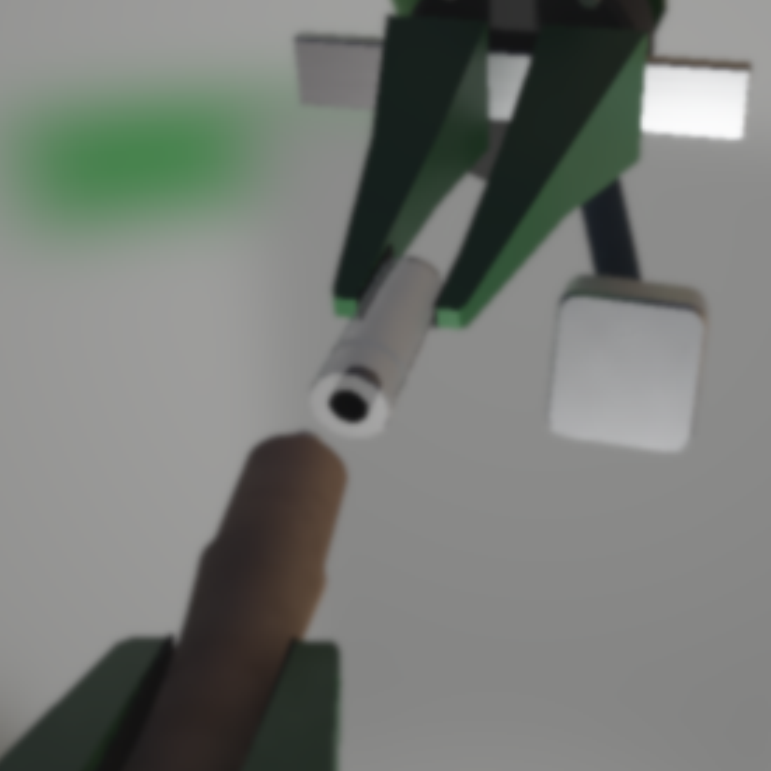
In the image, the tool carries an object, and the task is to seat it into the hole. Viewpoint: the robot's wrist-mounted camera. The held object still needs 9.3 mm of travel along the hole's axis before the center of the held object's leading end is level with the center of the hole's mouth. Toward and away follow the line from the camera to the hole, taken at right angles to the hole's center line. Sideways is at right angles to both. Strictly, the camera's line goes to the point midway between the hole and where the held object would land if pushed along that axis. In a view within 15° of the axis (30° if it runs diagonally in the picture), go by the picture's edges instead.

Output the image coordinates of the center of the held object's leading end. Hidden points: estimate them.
[305, 445]

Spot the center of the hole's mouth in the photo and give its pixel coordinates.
[348, 406]

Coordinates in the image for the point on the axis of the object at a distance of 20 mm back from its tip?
[268, 558]

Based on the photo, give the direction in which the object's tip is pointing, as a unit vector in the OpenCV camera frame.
[0.01, -0.47, 0.88]

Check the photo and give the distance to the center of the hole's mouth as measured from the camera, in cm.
15.0 cm

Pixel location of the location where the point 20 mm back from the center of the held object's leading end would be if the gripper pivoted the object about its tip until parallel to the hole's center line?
[243, 557]

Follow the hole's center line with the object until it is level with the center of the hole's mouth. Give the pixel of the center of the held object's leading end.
[329, 402]

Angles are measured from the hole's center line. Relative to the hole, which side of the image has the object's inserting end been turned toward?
Left

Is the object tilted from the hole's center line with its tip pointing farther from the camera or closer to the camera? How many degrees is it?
4° farther

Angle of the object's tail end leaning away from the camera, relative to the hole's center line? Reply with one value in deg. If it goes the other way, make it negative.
-4

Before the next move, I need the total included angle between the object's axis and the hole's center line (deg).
8
